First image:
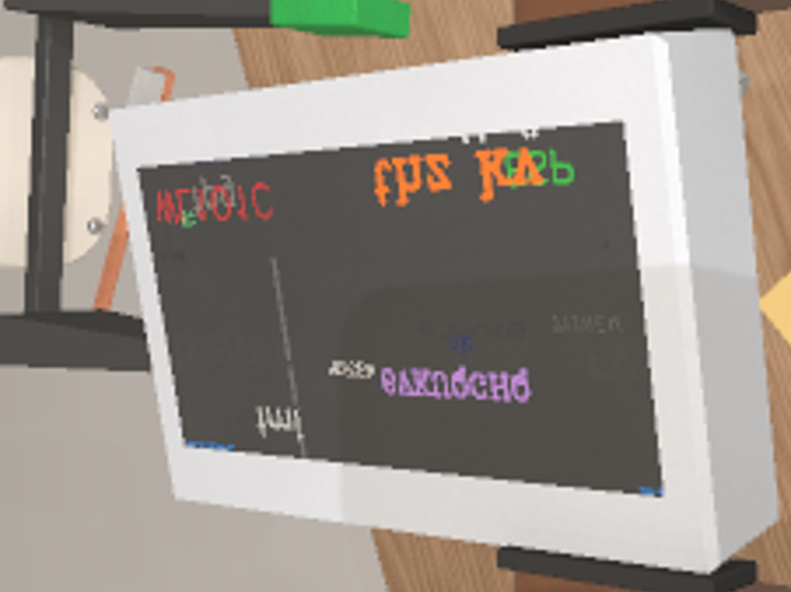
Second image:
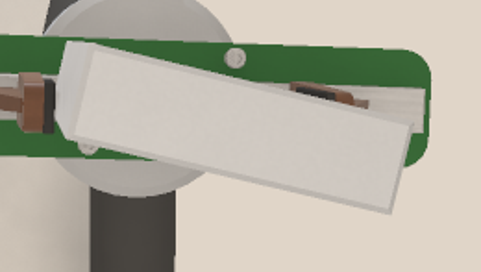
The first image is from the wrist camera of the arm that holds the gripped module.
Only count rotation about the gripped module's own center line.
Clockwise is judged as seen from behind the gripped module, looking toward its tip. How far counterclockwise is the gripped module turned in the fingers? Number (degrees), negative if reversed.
11

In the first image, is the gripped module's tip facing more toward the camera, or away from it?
Away

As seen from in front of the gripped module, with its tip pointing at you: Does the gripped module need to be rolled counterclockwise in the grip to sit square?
Yes

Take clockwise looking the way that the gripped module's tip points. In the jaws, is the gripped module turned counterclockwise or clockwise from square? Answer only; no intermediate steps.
Counterclockwise

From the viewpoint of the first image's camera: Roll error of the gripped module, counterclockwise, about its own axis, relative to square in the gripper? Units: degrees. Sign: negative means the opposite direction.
11
